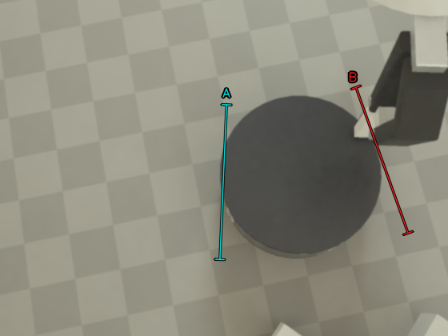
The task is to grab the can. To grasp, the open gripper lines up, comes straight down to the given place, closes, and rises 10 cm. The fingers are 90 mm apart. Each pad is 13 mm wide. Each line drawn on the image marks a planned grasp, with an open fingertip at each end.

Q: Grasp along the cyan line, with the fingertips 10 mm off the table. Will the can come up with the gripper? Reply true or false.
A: false
